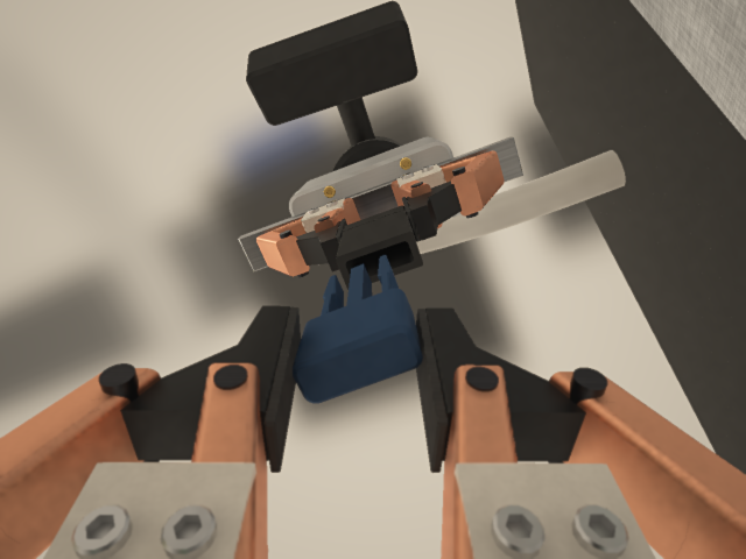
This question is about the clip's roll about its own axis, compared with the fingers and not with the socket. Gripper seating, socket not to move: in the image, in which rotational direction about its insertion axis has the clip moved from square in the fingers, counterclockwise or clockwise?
Counterclockwise

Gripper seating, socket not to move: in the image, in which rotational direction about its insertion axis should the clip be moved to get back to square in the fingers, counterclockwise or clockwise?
Clockwise

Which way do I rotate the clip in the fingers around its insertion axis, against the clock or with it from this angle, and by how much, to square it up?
With the clock, 24°

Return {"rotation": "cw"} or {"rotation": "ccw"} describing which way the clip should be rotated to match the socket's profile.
{"rotation": "cw"}

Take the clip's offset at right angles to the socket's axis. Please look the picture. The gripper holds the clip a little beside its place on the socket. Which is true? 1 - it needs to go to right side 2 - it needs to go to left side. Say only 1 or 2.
1

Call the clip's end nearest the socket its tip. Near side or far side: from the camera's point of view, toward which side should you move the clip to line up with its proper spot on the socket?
Near side
